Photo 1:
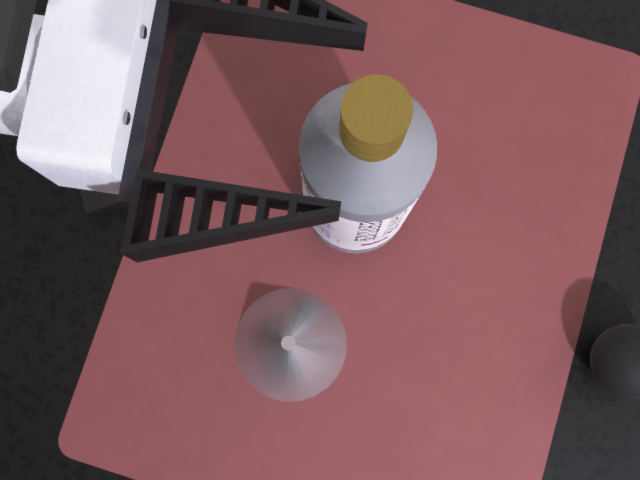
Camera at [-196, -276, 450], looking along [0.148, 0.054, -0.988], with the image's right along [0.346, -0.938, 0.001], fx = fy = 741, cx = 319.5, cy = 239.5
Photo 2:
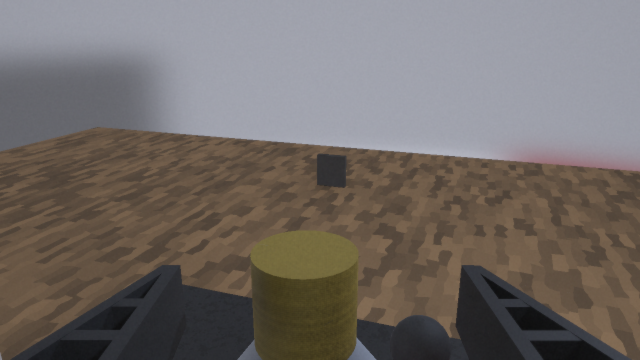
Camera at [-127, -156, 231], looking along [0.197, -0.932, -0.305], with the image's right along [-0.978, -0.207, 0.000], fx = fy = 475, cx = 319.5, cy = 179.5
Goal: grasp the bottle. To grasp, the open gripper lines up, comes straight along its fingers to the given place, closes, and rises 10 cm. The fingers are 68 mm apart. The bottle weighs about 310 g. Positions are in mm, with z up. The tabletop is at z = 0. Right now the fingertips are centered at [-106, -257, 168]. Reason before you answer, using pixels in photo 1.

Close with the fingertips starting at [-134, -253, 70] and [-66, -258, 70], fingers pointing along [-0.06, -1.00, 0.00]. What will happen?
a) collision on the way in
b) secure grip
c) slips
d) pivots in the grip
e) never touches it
Open fingertips: [319, 228] and [370, 114]
Their height above the table: 70 mm
Way in: clear.
The fingers overlap it by 23 mm from their tips.
Width at the pads: 60 mm
Once gripped, the pads press on it about 20° from head-on.
Weight: about 310 g
Center of mass: [361, 174]
The pads can hold that.
Answer: b
